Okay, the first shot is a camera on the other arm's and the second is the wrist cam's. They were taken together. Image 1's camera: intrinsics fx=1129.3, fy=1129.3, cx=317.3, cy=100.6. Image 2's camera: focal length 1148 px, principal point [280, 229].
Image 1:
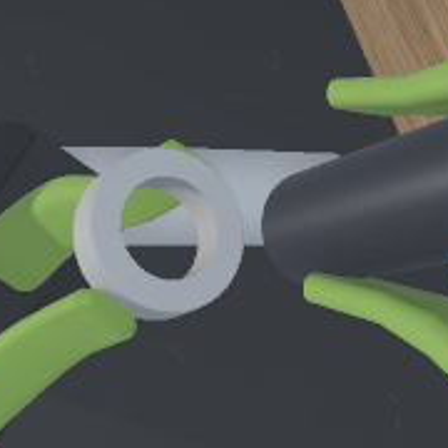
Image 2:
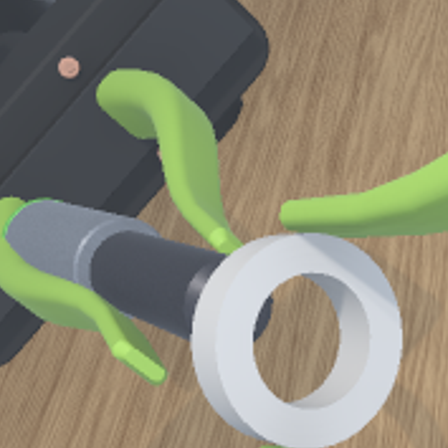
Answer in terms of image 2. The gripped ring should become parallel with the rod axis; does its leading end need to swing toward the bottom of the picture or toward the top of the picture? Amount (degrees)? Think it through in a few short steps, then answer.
Leading end at [284, 337]
10 mm back along its center line: [326, 342]
If it were straight, that would be at [324, 352]
The difference has a component of 10.1 px toward the top of the picture
At about 8.67 px/mm, that's 10.1 / 8.67 = 1.2 mm
Its back end leans asin(1.2 / 10) = 7° that way, so its leading end points toward the bottom of the picture
Answer: 7° up
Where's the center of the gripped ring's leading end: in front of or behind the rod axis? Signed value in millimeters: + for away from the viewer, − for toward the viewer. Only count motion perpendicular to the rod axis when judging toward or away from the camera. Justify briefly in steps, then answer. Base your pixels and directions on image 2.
Image 2: leading end at [284, 337], rod at [234, 307]
Image 1: leading end at [170, 227], rod at [305, 230]
Let g be the gap along the axis, d the offset away from image 2's camera, and s the offset downward in image 2
s ≈ 1.6 mm
In image 2 it looks 7.0 mm out along the axis: 0.45 g + 0.89 d - 0.01 s = 7.0
In image 1 it looks 19.6 mm out along the axis: 0.5 g - 0.7 d - 0.51 s = 19.6
Solving: g = 30.4 mm, d = -7.5 mm
Answer: -7.5
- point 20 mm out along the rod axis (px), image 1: [239, 248]
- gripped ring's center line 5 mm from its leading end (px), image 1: [156, 235]
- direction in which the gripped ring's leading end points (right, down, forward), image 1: [0.53, -0.32, -0.79]
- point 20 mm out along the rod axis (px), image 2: [297, 328]
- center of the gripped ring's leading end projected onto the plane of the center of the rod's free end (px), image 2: [188, 302]
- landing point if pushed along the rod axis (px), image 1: [260, 195]
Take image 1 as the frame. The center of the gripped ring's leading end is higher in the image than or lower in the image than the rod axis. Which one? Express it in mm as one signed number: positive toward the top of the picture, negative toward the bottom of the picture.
5.9
